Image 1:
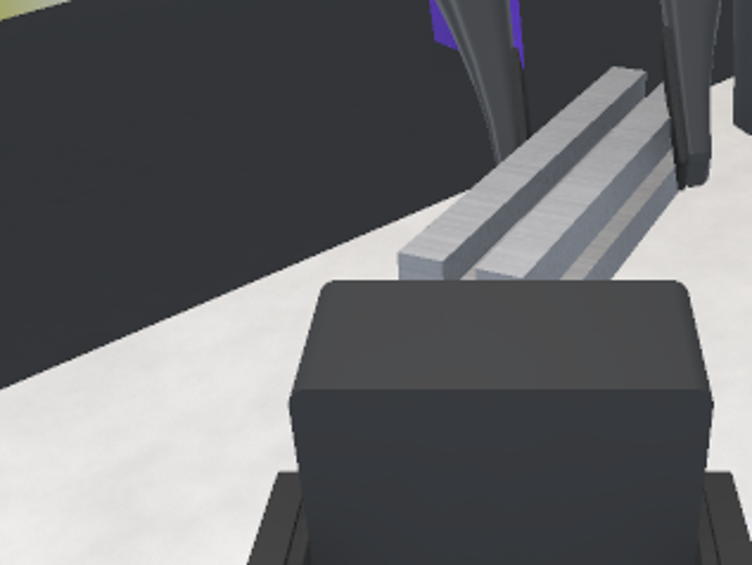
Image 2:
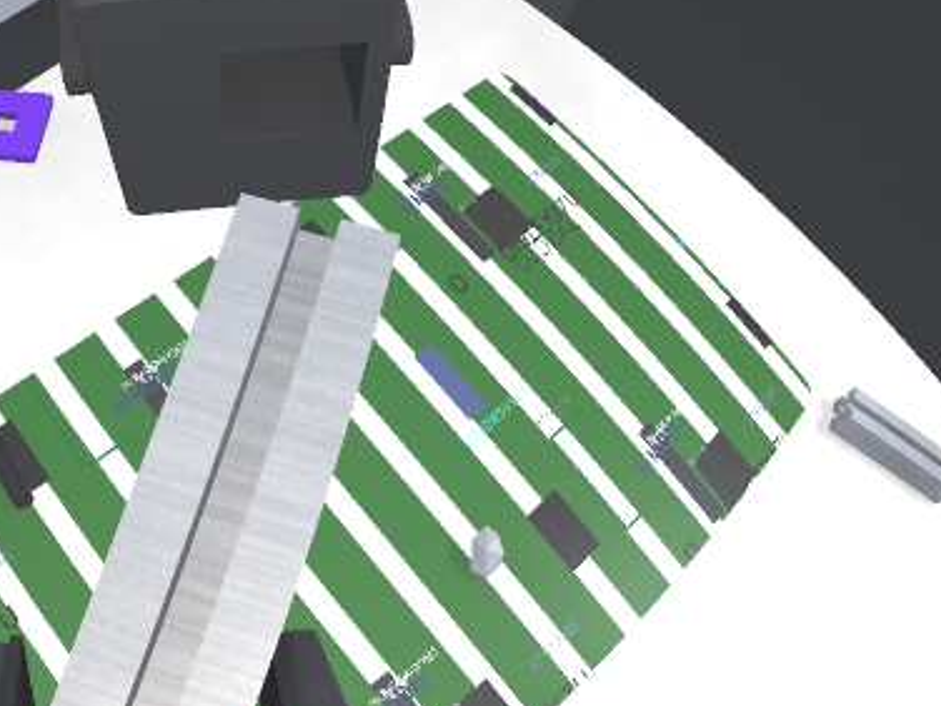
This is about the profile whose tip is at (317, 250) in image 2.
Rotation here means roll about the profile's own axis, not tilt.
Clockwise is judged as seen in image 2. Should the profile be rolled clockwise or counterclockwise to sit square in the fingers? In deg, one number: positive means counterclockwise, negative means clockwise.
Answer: -10
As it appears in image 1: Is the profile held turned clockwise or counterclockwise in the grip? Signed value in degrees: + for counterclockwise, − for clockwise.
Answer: -10
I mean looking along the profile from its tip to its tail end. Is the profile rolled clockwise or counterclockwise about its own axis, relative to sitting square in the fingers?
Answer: clockwise
